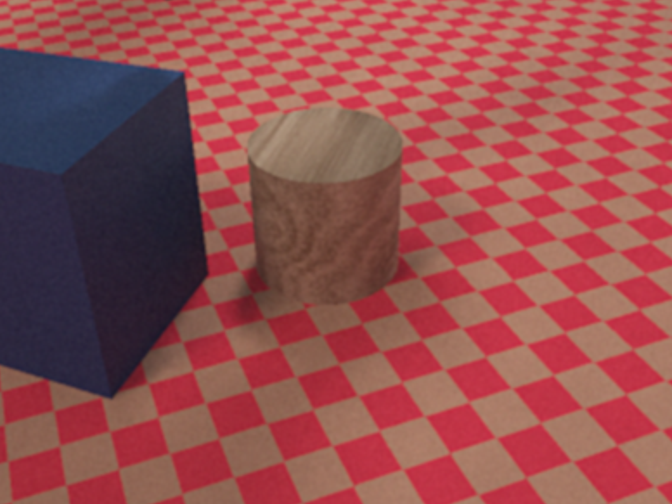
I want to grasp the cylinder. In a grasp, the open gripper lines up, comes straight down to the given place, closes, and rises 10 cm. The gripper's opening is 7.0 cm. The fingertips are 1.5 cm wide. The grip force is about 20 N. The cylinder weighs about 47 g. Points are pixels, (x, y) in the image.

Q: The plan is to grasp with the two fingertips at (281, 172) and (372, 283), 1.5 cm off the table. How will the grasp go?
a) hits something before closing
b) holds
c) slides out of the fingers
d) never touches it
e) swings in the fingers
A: b
